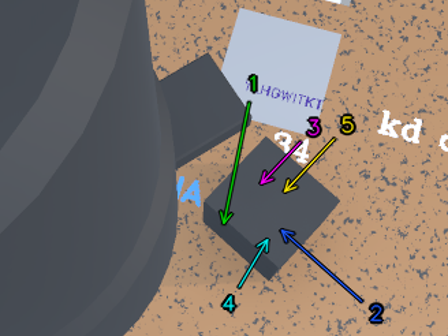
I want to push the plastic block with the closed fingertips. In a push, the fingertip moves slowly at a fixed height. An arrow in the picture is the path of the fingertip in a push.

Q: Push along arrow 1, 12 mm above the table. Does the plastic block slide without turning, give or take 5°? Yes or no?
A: No
